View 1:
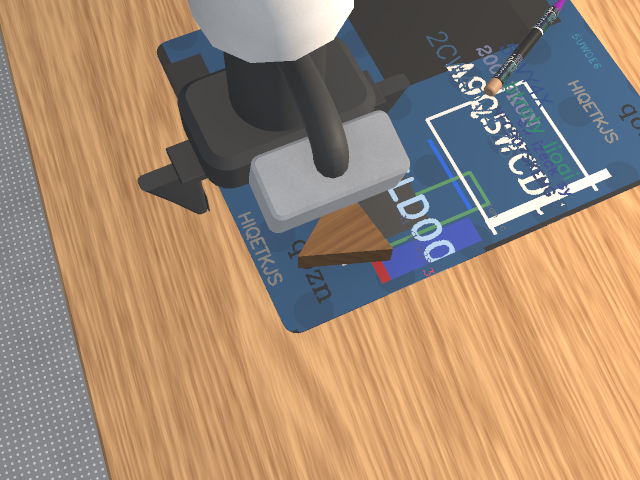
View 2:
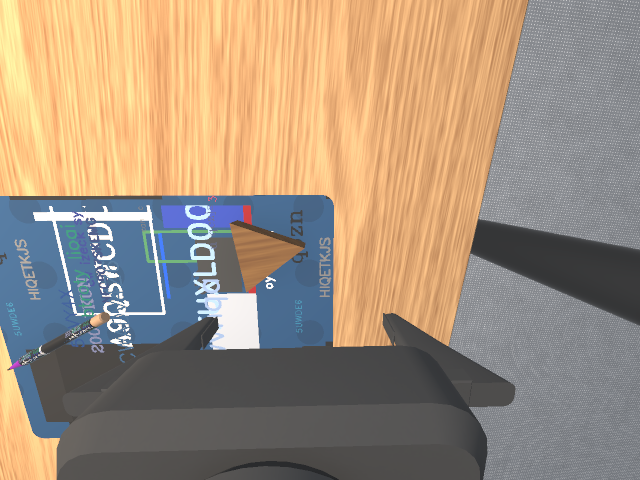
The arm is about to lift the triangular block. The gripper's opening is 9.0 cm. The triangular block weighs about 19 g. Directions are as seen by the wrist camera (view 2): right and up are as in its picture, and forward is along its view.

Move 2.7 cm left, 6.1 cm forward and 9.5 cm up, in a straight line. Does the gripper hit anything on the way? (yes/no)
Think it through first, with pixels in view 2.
Path of the gripper's tip: (300, 320) to (273, 176)
Height above the table: 8.9 cm to 0.9 cm
Nothing is in the way.
Answer: no

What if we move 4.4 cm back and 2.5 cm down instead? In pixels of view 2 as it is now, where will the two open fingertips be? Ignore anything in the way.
(168, 430) and (413, 424)

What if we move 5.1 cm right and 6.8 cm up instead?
(311, 197) and (475, 194)

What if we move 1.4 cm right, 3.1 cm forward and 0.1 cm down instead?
(258, 308) and (392, 306)

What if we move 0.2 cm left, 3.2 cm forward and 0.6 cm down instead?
(235, 315) and (367, 312)
